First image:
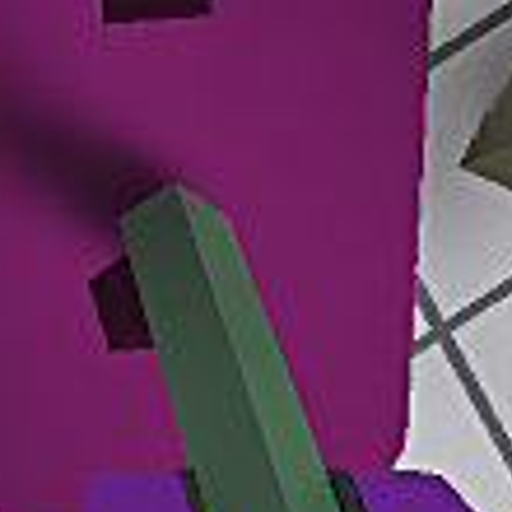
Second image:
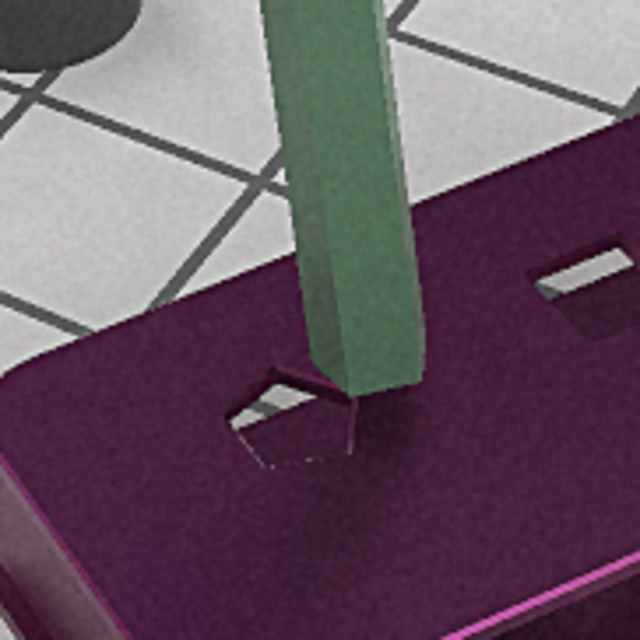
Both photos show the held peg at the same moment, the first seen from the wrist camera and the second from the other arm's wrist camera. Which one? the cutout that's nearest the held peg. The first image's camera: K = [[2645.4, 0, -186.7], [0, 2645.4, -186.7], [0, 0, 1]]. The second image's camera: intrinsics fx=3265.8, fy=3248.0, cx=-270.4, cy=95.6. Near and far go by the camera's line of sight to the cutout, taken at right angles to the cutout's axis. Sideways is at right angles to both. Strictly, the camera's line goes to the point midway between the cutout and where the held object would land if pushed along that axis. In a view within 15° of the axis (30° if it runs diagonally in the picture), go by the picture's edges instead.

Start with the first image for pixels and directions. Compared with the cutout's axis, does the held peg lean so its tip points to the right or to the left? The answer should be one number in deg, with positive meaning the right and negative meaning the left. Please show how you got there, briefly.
Tip at (172, 235)
30 mm back along its center line: (230, 410)
If it were straight, that would be at (319, 396)
The difference has a component of 76.3 px to the left
At about 14.05 px/mm, that's 76.3 / 14.05 = 5.4 mm
Its back end leans asin(5.4 / 30) = 10° that way, so its tip points to the right
Answer: +10
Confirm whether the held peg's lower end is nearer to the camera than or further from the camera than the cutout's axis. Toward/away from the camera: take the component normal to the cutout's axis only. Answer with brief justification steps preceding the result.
The first image: tip at (172, 235), cutout at (149, 296)
The second image: tip at (373, 361), cutout at (293, 416)
Let g be the gap along the axis, d the offset away from the first image's camera, and s the offset to the right in the first image
s ≈ 4.8 mm
In the first image it looks -2.5 mm out along the axis: 0.52 g + 0.86 d - 0.02 s = -2.5
In the second image it looks 4.6 mm out along the axis: 0.68 g - 0.7 d - 0.23 s = 4.6
Solving: g = 3.4 mm, d = -4.8 mm
Answer: Nearer
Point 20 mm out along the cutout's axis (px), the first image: (238, 402)
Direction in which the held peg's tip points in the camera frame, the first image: [-0.01, -0.26, 0.97]
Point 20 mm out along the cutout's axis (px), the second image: (297, 234)
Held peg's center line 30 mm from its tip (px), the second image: (329, 34)
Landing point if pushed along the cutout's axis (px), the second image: (372, 390)
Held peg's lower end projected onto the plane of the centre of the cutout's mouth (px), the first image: (158, 220)
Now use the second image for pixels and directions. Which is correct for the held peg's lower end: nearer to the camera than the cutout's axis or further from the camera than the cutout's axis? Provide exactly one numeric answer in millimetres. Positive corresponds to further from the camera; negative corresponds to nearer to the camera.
+3.2
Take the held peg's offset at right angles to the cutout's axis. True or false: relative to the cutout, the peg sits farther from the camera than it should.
True
